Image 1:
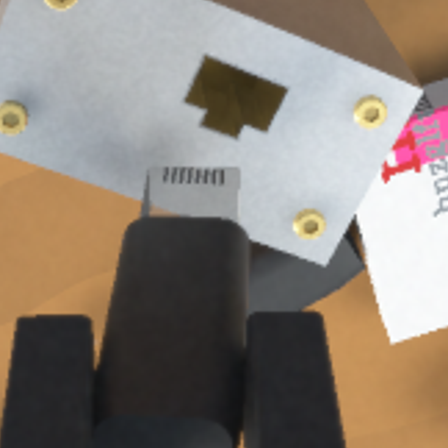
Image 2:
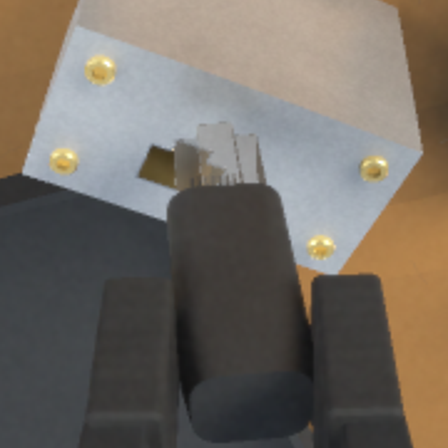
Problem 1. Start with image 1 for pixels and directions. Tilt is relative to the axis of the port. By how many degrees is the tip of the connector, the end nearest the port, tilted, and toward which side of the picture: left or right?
8.5° to the right

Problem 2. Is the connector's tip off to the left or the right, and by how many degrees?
The right, 8.5°

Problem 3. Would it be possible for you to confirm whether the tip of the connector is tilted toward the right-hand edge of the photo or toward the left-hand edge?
It is tilted toward the right-hand edge.

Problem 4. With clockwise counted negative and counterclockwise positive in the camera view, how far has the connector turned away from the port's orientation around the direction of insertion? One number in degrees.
+23.9°

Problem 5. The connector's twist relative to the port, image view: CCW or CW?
CCW

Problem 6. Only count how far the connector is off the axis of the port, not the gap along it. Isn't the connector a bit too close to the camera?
No

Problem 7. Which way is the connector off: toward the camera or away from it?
Away from the camera, 8 mm.

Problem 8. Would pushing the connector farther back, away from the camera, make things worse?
Yes

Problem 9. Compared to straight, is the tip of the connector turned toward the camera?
Yes

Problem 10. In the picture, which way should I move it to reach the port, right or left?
right

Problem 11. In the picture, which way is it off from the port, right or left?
left

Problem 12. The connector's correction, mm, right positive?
8 mm
